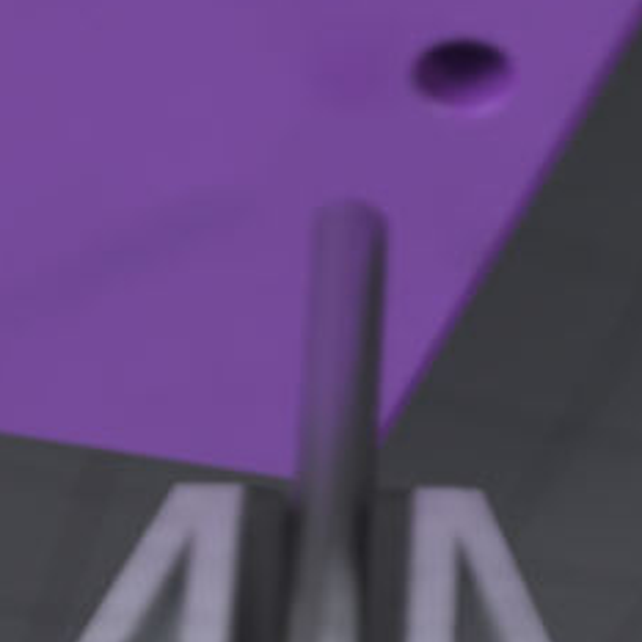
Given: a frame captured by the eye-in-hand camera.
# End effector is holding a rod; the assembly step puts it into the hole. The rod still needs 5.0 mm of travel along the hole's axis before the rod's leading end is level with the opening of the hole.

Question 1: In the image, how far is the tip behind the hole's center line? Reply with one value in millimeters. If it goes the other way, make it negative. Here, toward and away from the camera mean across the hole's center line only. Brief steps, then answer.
Tip at [351, 214], hole at [463, 78]
Gap along the axis ≈ 5.0 mm
Pushed straight in, it lands at [351, 144]
Its miss has a component of 66.8 px away from the viewer
Scale that way ≈ 12.03 px/mm
Offset = 66.8 / 12.03 = 5.6 mm
So: 5.6

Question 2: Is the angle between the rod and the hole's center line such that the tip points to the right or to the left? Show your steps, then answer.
Tip at [351, 214]
20 mm back along its center line: [331, 525]
If it were straight, that would be at [350, 525]
The difference has a component of 18.9 px to the left
At about 19.18 px/mm, that's 18.9 / 19.18 = 1.0 mm
Its back end leans asin(1.0 / 20) = 3° that way, so its tip points to the right
So: Right

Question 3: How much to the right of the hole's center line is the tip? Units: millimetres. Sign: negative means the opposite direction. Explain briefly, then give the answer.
Tip at [351, 214], hole at [463, 78]
Gap along the axis ≈ 5.0 mm
Pushed straight in, it lands at [351, 144]
Its miss has a component of 112.5 px to the left
Scale that way ≈ 17.68 px/mm
Offset = 112.5 / 17.68 = 6.4 mm
So: -6.4
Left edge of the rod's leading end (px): [326, 213]
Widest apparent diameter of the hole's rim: 99 px
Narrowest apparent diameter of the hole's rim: 69 px
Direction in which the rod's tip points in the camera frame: [0.01, -0.91, 0.40]
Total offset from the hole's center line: 8.4 mm
